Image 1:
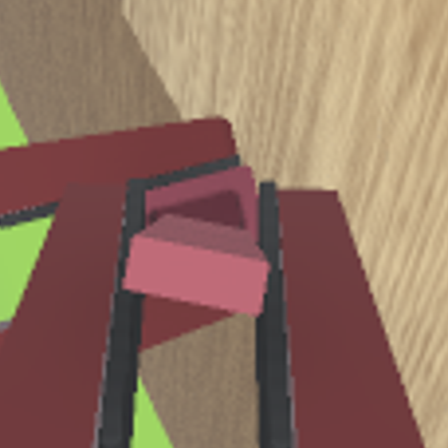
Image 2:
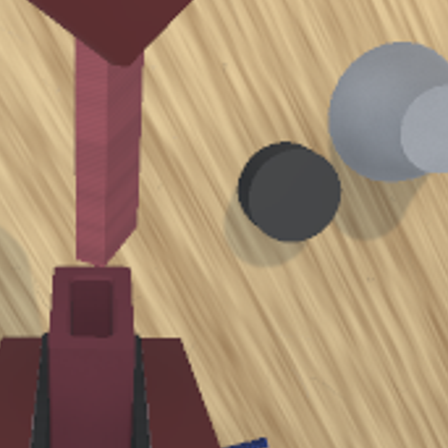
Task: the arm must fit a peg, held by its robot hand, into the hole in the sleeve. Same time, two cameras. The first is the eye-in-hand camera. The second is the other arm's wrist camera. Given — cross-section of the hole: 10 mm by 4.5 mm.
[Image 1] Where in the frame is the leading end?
(204, 238)
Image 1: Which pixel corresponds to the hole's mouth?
(195, 222)
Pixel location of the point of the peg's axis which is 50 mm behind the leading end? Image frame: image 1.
(197, 272)
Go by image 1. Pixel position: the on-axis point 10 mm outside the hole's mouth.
(194, 225)
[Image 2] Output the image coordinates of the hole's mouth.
(91, 304)
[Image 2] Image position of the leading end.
(107, 242)
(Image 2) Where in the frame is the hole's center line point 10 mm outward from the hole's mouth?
(92, 227)
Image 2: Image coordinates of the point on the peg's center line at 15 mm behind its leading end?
(109, 114)
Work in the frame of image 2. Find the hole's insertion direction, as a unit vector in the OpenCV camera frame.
[-0.01, 0.88, 0.48]
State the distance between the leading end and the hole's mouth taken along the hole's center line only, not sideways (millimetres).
7.8 mm
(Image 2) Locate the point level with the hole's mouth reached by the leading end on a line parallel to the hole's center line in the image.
(106, 301)
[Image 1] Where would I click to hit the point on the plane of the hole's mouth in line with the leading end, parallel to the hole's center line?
(205, 235)
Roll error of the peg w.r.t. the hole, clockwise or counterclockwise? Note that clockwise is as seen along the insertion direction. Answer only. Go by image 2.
Clockwise
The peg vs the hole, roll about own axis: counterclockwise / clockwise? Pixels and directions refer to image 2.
Clockwise
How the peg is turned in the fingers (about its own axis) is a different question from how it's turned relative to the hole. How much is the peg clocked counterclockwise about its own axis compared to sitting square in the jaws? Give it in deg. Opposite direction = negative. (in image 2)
-10
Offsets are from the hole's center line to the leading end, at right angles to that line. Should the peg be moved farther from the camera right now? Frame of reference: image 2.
No
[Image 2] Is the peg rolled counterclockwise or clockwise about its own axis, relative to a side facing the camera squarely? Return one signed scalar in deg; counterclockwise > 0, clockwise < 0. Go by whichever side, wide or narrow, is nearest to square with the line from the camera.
-24
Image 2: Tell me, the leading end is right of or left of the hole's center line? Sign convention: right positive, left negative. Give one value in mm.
1.6
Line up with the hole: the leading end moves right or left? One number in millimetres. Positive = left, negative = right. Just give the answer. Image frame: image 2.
1.6
